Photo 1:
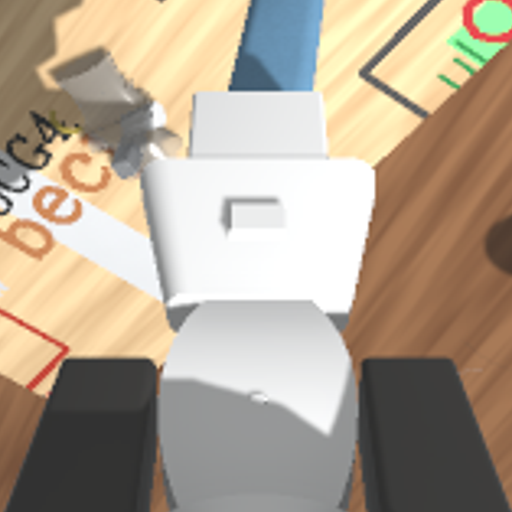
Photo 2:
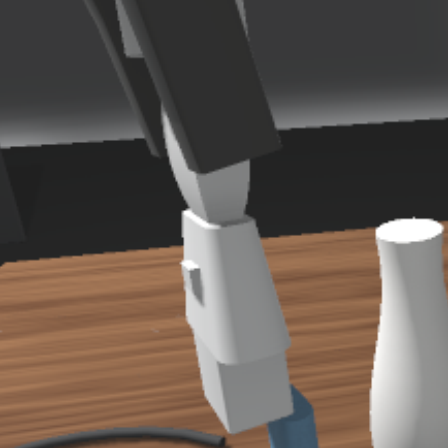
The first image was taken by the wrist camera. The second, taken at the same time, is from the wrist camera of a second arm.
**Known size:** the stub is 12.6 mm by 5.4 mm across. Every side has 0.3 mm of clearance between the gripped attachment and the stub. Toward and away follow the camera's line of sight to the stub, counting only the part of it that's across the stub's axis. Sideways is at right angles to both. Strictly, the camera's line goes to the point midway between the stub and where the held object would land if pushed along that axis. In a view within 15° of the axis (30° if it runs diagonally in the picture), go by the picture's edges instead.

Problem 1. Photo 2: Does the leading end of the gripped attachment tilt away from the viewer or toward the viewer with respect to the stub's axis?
toward

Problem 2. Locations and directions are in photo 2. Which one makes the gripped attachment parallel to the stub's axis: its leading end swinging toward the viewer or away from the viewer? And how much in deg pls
7.4° away

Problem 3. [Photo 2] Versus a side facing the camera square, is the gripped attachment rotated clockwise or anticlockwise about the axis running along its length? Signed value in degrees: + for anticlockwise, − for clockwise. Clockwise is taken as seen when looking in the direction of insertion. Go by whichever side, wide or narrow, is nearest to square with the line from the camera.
11.5

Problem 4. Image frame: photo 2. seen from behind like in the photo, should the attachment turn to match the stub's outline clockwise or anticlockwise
anticlockwise

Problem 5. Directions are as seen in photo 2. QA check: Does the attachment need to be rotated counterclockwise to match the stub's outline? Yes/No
Yes

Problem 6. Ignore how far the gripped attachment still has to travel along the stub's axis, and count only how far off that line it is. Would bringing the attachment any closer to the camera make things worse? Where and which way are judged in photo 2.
Yes
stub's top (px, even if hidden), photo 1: x=260, y=145
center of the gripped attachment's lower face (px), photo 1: x=258, y=119
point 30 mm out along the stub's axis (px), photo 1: x=227, y=323
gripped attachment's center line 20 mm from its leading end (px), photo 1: x=258, y=235
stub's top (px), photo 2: x=287, y=401
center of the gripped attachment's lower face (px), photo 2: x=248, y=404
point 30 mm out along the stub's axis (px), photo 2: x=260, y=232
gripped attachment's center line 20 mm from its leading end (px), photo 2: x=228, y=285
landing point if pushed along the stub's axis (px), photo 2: x=249, y=415
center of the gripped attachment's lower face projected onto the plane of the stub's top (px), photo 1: x=259, y=109
